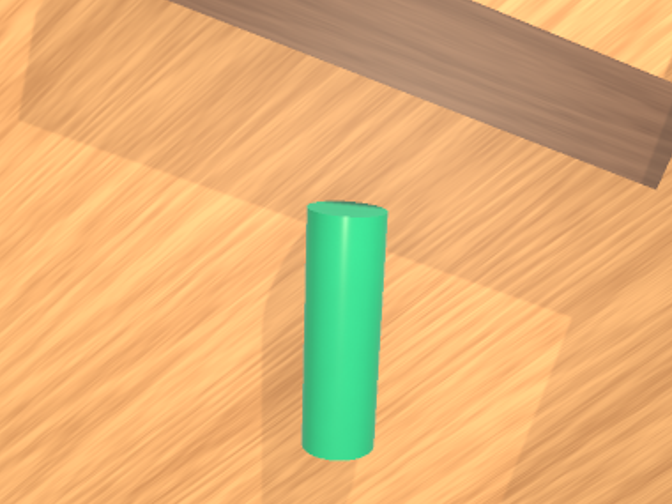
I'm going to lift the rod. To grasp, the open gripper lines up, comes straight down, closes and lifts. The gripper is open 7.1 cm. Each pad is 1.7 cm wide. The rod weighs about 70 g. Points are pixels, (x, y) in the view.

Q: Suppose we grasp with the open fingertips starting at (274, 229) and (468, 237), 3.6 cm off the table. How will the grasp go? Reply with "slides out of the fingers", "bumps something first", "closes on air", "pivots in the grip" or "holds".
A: closes on air
